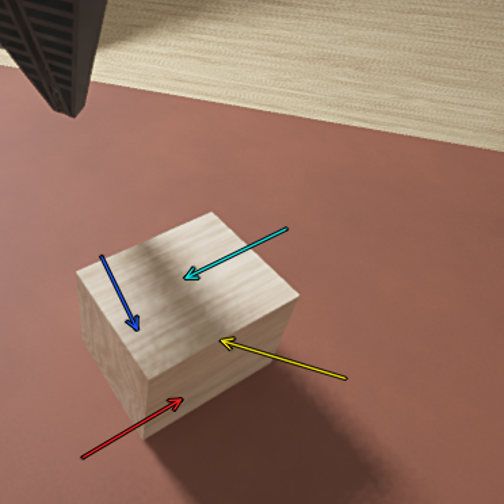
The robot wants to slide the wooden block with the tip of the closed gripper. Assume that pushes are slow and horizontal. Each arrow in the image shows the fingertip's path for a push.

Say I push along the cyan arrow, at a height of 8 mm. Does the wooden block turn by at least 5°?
Yes.
